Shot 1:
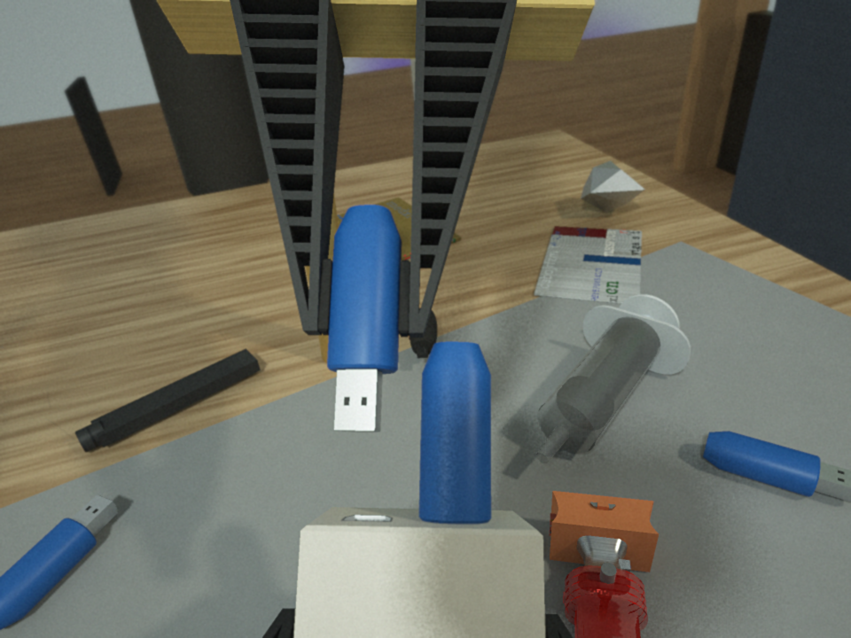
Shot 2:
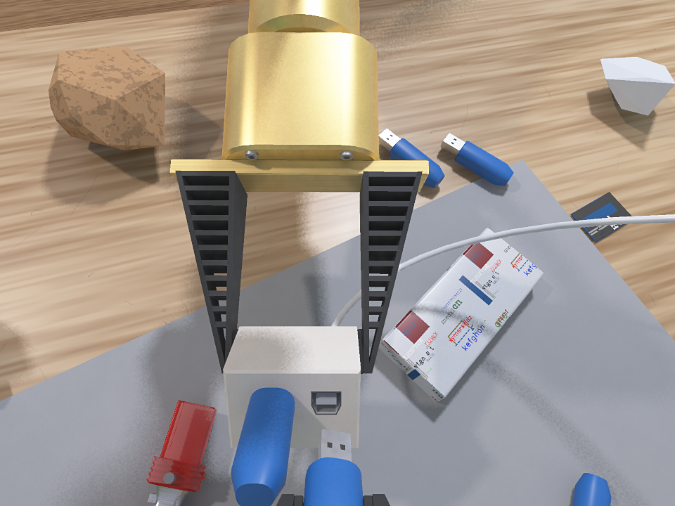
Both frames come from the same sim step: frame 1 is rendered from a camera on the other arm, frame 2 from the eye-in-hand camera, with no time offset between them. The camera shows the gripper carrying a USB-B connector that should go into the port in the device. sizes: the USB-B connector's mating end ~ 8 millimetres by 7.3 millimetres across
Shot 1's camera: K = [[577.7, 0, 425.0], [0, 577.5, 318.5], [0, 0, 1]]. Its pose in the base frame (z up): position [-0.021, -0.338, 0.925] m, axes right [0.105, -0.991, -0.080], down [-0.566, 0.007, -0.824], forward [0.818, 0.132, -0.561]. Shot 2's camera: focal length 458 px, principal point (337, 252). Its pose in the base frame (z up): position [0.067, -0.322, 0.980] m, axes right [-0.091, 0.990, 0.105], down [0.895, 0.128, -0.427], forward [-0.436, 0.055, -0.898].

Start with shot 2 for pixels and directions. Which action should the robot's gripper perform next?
Roll the USB-B connector 12° counterclockwise, as seen from its back end. Move the USB-B connector 2 mm left. Then push it straight in.
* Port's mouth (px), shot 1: (368, 518)
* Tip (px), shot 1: (360, 431)
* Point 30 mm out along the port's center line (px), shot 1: (374, 363)
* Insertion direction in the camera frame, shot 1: [-0.02, 0.98, -0.21]
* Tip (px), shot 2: (333, 440)
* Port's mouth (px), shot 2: (326, 403)
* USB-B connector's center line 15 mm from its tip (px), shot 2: (333, 485)
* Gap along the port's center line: 16 mm
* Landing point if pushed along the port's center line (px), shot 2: (333, 401)
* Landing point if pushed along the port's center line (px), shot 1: (356, 518)
